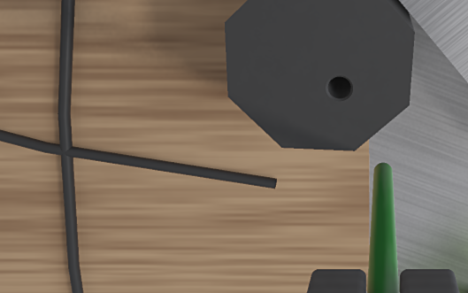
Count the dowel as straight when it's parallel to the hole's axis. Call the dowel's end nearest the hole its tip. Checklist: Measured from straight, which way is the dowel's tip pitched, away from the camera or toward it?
The tip is pitched 9° away from the camera.

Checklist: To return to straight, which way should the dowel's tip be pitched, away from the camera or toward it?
The tip should be pitched 9° toward the camera.

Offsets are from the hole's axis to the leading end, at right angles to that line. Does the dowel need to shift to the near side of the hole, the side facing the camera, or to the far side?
near

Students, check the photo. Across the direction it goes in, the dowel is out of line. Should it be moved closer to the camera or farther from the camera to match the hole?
Closer

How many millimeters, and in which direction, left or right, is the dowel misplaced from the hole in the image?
11 mm, right

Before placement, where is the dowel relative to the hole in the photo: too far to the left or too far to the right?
It's too far to the right.

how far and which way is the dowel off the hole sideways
11 mm right
